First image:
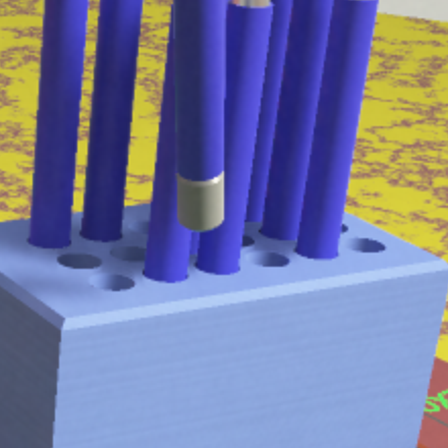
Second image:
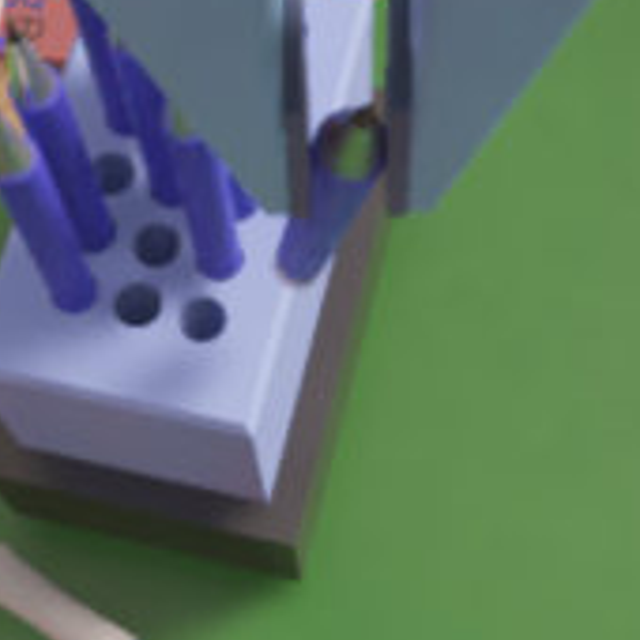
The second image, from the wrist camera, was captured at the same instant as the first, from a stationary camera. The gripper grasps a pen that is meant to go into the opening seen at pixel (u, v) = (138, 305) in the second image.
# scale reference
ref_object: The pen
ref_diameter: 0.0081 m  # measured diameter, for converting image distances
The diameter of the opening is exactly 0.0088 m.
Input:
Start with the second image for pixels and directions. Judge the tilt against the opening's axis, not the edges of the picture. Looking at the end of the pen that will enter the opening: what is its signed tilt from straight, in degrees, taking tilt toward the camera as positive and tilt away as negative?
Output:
-17.5°
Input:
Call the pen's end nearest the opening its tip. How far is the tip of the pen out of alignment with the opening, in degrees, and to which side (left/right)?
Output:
1.8 degrees, left
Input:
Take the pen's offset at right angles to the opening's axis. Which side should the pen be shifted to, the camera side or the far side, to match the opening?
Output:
The far side, 7 mm.
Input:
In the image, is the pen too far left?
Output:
No
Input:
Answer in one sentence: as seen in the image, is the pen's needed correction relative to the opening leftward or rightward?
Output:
Its needed correction is leftward.
